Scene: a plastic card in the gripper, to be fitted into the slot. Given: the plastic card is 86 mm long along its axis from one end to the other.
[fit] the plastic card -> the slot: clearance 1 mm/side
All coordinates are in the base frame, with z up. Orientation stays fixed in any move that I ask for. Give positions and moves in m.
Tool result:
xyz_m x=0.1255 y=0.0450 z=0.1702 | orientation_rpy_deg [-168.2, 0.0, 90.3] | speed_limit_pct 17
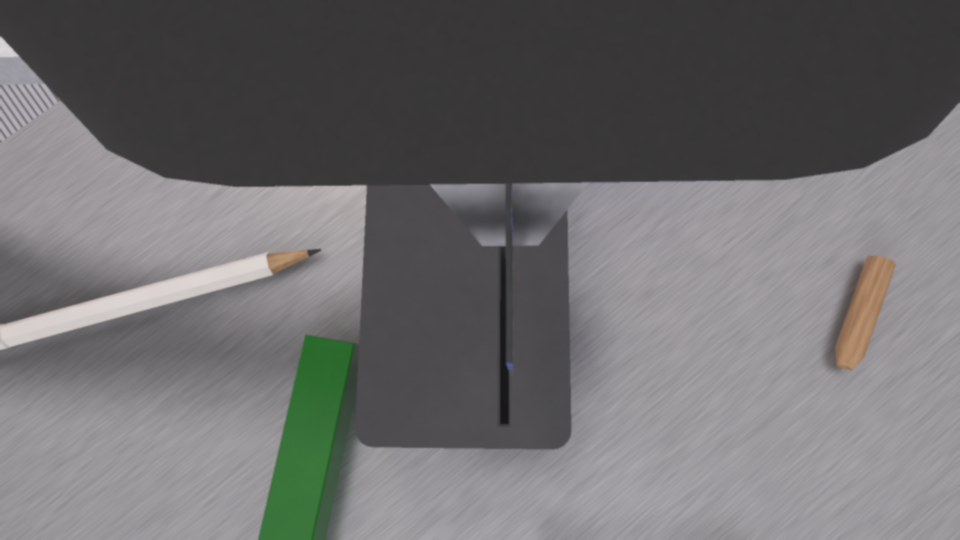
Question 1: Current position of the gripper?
x=0.1255 y=0.0450 z=0.1702
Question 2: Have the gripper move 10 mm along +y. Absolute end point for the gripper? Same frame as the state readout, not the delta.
x=0.1255 y=0.0550 z=0.1702
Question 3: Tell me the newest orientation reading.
[-168.2, 0.0, 90.3]
